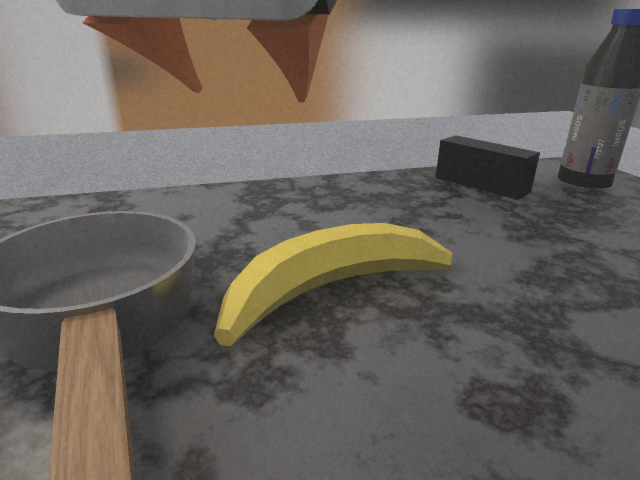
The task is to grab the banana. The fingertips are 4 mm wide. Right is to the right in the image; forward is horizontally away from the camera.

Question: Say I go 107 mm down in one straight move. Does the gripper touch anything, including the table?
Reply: Yes
